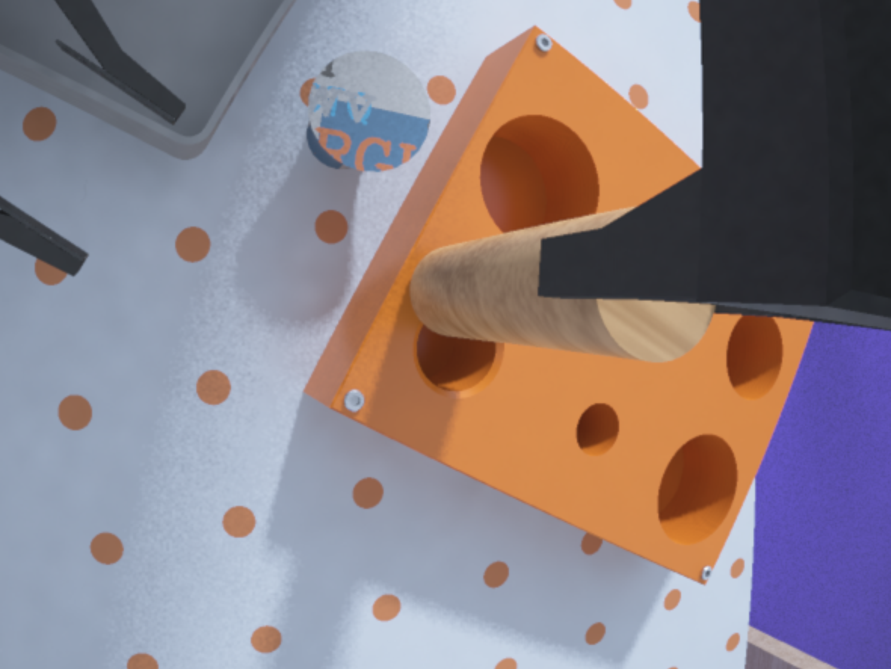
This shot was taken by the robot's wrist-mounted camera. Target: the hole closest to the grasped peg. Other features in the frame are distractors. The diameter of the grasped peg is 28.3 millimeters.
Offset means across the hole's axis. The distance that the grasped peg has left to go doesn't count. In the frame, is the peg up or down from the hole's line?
It's up from the line in the frame.
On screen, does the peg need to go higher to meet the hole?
No
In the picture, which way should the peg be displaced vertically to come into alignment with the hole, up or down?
Down
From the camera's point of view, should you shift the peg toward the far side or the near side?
The far side
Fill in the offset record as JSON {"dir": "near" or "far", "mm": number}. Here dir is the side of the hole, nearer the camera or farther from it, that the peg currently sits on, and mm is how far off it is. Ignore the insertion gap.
{"dir": "near", "mm": 5.8}
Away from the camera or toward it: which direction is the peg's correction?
Away from the camera.
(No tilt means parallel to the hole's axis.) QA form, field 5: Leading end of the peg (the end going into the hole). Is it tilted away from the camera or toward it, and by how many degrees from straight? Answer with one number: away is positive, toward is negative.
4°
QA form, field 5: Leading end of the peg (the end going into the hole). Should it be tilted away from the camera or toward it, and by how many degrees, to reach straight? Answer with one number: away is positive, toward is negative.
-4°
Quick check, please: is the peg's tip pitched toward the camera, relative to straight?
No
